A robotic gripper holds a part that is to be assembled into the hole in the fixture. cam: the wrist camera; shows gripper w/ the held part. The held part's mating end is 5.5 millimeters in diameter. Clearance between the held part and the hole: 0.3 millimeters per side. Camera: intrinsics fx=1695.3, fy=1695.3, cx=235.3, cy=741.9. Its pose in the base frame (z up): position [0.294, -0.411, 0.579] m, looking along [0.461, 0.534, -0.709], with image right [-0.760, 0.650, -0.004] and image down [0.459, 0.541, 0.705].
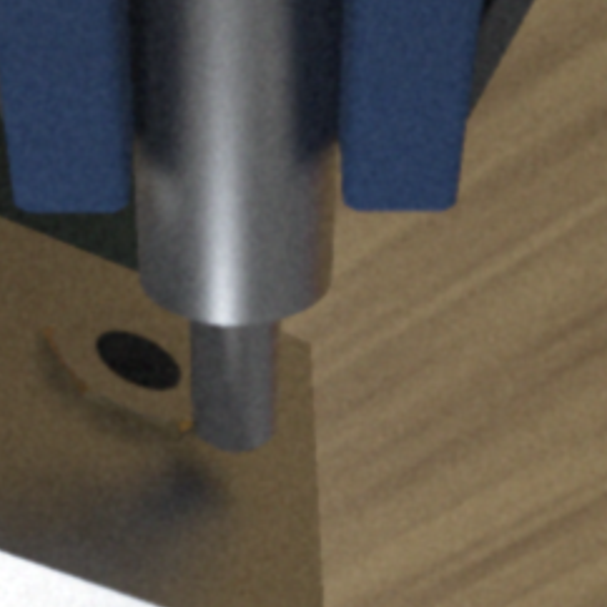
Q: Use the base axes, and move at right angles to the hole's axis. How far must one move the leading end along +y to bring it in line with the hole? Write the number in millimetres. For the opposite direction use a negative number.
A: -6

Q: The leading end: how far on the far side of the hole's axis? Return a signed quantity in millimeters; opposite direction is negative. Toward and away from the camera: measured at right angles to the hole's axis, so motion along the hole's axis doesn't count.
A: -4

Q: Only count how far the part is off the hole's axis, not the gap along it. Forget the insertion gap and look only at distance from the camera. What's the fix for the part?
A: Move it away from the camera.

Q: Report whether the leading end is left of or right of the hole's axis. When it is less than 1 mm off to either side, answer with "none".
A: right

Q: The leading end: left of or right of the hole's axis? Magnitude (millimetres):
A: 8 mm right

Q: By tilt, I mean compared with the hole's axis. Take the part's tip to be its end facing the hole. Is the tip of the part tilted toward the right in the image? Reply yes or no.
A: yes

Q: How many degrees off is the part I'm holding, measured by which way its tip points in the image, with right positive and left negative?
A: 24°

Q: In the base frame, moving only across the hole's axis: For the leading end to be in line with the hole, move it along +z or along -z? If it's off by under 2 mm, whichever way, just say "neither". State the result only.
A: -z

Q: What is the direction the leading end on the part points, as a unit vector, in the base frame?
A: [0.65, 0.76, 0.02]

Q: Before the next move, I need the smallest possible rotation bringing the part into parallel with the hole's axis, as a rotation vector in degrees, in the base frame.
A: [0, 1, -24]
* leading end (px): (235, 435)
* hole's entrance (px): (138, 360)
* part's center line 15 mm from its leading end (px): (235, 210)
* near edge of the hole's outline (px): (126, 382)
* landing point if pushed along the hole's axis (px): (229, 446)
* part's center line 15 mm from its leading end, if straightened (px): (344, 235)
